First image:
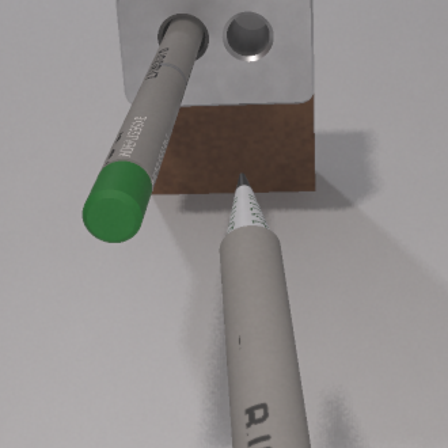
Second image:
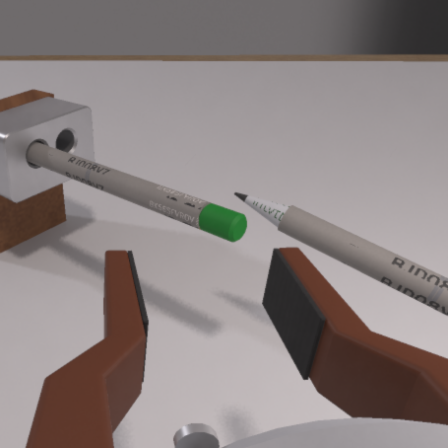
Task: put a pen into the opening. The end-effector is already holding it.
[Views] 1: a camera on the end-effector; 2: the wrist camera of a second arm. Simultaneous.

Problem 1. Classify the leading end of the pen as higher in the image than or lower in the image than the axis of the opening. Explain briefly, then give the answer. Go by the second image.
Leading end at [234, 193], opening at [66, 142]
Gap along the axis ≈ 88.7 mm
Pushed straight in, it lands at [71, 140]
Its miss has a component of 3.1 px toward the top of the picture
Scale that way ≈ 2.16 px/mm
Offset = 3.1 / 2.16 = 1.4 mm
Final answer: higher
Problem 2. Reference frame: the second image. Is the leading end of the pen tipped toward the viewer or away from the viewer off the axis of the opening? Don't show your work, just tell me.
toward
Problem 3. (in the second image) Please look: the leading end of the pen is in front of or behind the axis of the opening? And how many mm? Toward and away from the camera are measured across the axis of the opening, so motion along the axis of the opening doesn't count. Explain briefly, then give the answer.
The second image: leading end at [234, 193], opening at [66, 142]
The first image: leading end at [242, 175], opening at [248, 36]
Let g be the gap along the axis, d the offset away from the second image's camera, and s the offset downward in the second image
s ≈ -1.5 mm
In the second image it looks 62.3 mm out along the axis: 0.68 g + 0.73 d = 62.3
In the first image it looks 2.7 mm across the axis (right is positive): 0.94 d - 0.33 s = 2.7
Solving: g = 89.1 mm, d = 2.3 mm
Final answer: behind, 2.3 mm
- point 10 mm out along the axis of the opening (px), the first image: [246, 47]
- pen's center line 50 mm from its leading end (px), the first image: [267, 410]
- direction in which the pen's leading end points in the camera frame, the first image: [-0.10, -0.56, 0.82]
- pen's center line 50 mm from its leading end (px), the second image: [380, 264]
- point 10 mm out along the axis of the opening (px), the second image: [81, 147]
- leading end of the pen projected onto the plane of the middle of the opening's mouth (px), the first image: [258, 36]
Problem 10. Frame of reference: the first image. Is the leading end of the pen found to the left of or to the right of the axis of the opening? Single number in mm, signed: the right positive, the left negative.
2.7
